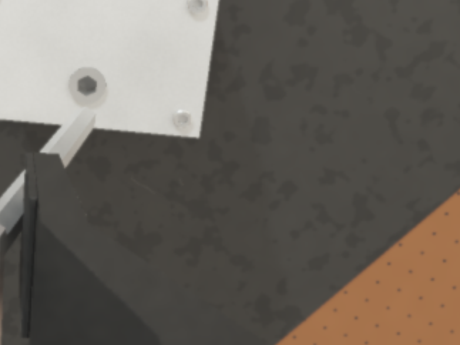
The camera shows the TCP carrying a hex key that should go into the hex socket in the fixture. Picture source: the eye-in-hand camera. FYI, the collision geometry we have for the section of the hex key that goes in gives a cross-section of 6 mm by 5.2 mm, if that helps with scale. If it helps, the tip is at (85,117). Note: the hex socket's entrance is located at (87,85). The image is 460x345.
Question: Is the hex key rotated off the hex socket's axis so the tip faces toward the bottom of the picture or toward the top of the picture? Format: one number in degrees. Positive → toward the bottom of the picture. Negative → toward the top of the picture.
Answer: 0

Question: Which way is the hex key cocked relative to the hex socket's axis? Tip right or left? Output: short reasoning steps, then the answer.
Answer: Tip at (85,117)
50 mm back along its center line: (20,201)
If it were straight, that would be at (69,205)
The difference has a component of 49.6 px left
At about 5.89 px/mm, that's 49.6 / 5.89 = 8.4 mm
Its back end leans asin(8.4 / 50) = 10° that way, so its tip points right
=> Right

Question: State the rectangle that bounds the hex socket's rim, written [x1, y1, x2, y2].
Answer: [77, 75, 96, 95]

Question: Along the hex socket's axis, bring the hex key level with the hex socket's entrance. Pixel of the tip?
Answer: (90,86)

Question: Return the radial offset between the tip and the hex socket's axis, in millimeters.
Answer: 1.1 mm
